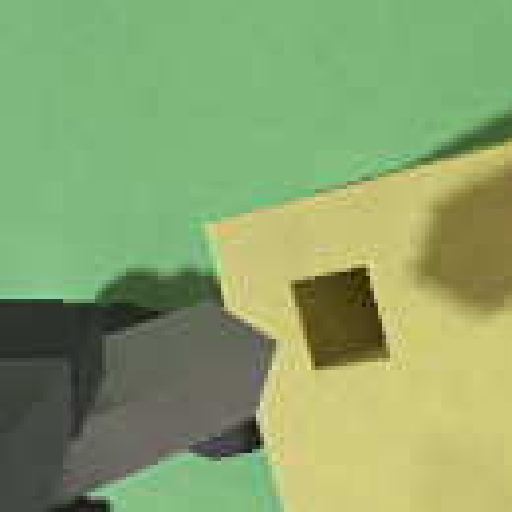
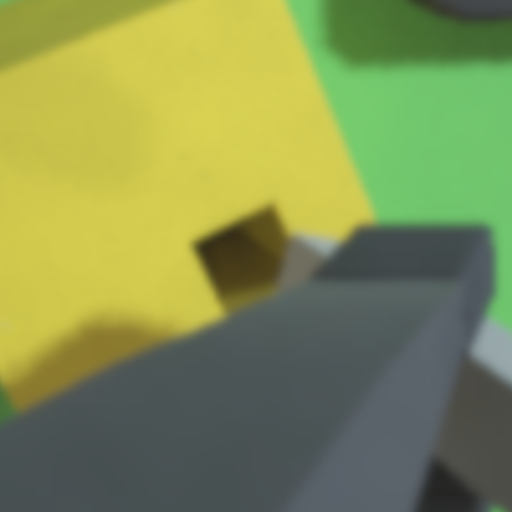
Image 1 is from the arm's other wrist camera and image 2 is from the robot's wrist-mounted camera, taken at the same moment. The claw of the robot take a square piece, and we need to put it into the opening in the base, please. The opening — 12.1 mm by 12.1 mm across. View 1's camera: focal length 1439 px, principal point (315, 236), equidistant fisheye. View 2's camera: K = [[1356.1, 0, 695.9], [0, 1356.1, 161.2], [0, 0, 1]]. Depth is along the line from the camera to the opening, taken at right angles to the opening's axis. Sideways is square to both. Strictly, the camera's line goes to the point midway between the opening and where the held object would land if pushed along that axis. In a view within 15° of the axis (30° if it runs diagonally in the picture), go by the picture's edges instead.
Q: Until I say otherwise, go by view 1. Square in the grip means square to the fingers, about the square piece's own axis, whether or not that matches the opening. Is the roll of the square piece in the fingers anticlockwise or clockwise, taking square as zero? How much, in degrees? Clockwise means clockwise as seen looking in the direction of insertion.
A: clockwise, 19°
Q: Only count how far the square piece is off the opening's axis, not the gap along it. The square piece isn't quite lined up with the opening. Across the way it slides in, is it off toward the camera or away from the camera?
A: away
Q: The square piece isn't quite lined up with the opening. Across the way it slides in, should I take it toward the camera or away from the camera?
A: toward
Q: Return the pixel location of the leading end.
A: (232, 358)
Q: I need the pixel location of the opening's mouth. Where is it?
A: (340, 319)
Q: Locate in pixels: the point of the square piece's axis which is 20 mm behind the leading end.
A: (121, 403)
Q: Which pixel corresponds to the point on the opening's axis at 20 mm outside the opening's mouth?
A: (244, 359)
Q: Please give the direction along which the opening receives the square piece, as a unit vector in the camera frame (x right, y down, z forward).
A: [0.57, -0.19, 0.80]
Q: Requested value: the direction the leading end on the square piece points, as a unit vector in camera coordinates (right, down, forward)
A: [0.57, -0.19, 0.80]
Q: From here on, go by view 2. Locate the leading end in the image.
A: (321, 279)
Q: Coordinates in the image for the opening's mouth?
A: (249, 261)
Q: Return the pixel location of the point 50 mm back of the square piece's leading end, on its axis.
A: (501, 410)
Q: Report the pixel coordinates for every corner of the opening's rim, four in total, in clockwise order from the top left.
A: (189, 244), (272, 203), (306, 277), (225, 320)
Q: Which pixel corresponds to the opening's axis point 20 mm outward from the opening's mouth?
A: (299, 301)
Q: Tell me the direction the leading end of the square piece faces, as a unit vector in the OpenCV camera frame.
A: [-0.57, -0.19, 0.80]
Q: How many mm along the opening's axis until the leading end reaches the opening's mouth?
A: 17 mm
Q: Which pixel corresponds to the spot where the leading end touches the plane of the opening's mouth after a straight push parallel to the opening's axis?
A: (277, 247)
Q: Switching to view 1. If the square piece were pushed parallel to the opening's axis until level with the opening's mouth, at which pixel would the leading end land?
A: (314, 324)
